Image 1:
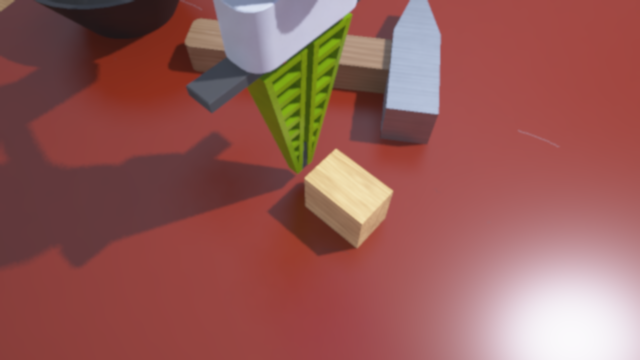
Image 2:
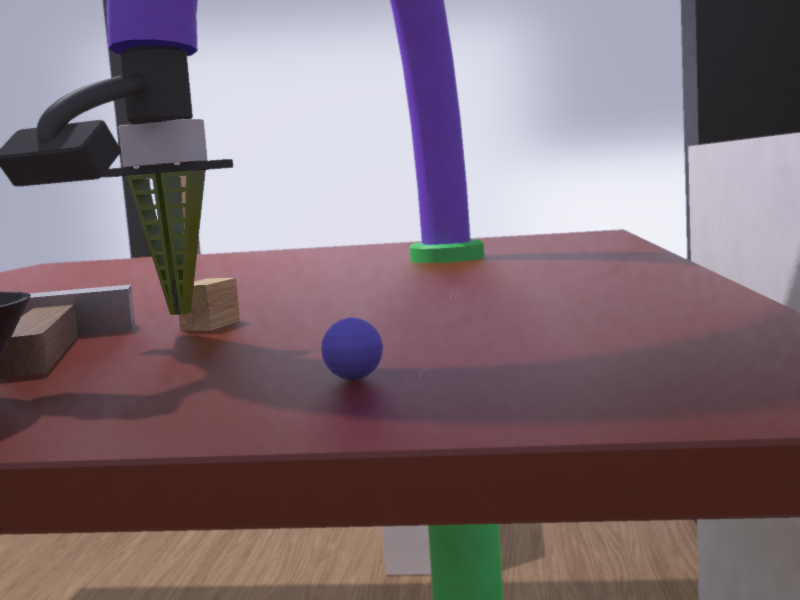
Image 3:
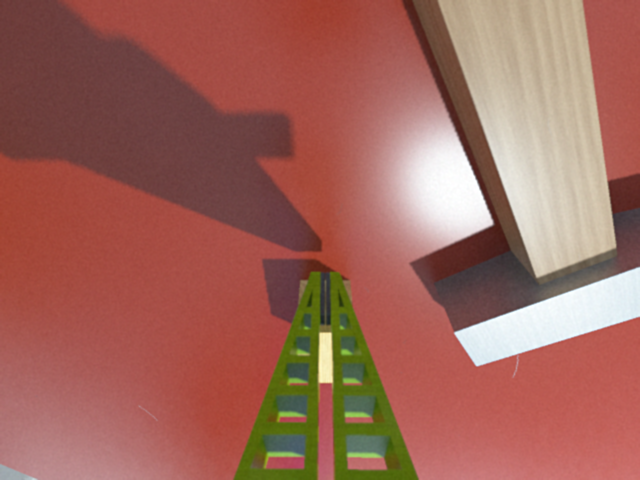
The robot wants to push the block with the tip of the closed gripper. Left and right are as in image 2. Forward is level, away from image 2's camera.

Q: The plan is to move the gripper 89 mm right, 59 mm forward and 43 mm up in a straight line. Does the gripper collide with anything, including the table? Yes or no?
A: Yes
